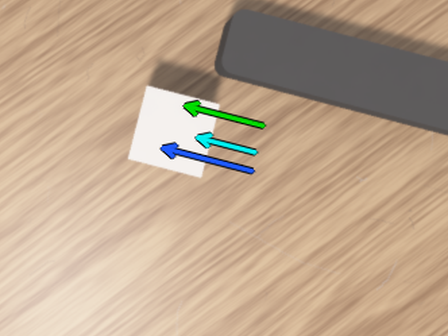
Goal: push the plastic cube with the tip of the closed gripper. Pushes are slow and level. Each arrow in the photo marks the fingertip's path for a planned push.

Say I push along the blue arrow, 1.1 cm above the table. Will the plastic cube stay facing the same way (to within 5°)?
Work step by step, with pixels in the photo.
The push goes from [251, 170] to [163, 148].
In the photo, it goes mostly left.
The center of mass is at [171, 129].
The push's line passes below the center of mass.
Pushing left, below the center of mass, turns it clockwise.
Answer: No
